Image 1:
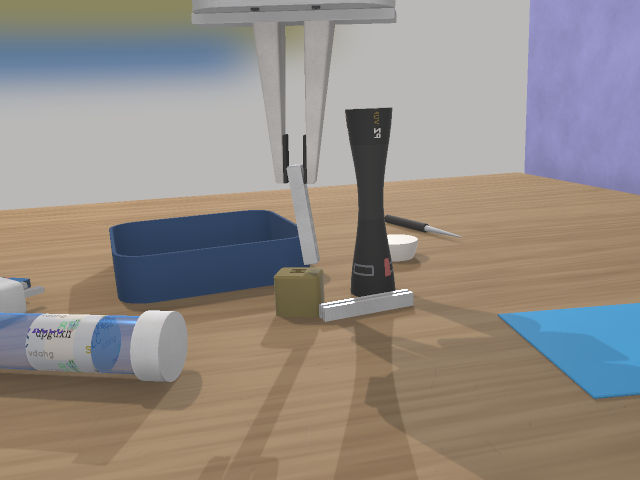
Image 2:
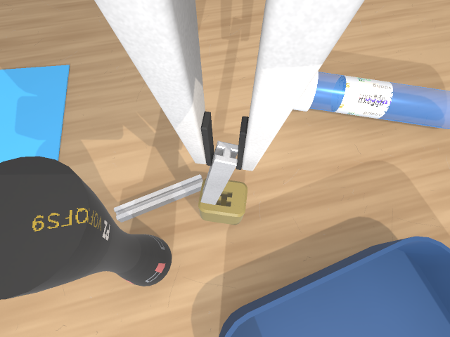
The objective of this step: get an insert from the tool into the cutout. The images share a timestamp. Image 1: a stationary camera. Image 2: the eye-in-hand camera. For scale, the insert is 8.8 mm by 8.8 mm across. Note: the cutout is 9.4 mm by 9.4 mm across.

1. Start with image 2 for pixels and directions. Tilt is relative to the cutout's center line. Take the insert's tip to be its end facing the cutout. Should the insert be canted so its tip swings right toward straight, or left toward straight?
Right

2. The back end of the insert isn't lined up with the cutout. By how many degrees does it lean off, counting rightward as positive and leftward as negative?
+7°

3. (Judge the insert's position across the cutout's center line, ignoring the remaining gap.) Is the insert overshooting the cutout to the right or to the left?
left
